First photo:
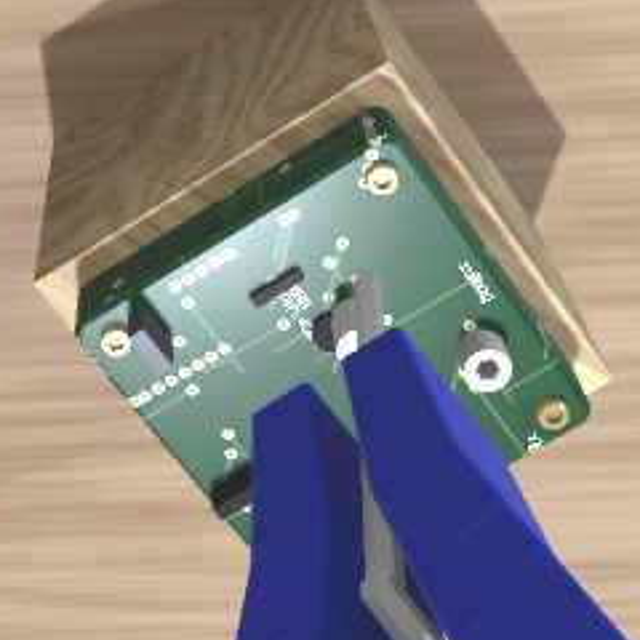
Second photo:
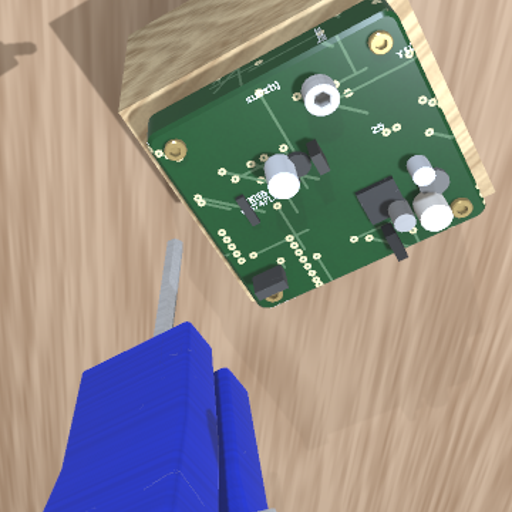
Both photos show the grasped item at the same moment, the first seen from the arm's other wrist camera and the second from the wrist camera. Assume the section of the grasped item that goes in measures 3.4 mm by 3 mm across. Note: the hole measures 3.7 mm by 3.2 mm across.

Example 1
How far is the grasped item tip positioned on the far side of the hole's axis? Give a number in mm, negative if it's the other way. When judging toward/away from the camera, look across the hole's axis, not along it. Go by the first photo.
-35.0
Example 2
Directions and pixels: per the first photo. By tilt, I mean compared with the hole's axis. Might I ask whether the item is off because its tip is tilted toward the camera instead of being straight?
No
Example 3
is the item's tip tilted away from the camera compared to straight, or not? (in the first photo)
yes
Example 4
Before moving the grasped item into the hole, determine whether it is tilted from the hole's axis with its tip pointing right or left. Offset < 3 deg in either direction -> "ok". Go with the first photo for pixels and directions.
Right
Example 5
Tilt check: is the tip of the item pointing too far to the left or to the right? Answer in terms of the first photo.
right
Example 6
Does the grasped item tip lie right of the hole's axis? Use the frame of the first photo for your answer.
No
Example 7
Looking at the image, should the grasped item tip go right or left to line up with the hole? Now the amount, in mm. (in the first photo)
Right, 11.8 mm
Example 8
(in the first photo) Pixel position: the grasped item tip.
(367, 280)
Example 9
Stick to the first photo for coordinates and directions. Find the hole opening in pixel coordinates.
(487, 370)
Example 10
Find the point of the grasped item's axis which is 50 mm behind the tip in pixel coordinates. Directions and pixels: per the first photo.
(381, 524)
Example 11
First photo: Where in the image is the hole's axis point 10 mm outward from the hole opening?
(503, 413)
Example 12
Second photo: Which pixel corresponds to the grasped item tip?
(175, 243)
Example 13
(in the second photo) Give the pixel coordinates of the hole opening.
(322, 100)
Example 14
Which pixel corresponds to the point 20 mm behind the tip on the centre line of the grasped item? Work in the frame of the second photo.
(164, 321)
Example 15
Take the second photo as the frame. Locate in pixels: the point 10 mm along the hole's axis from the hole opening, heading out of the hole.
(331, 122)
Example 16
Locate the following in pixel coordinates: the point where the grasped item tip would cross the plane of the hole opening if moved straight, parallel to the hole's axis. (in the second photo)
(174, 184)
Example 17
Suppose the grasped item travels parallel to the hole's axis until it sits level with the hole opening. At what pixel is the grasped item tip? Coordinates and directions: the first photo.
(344, 195)
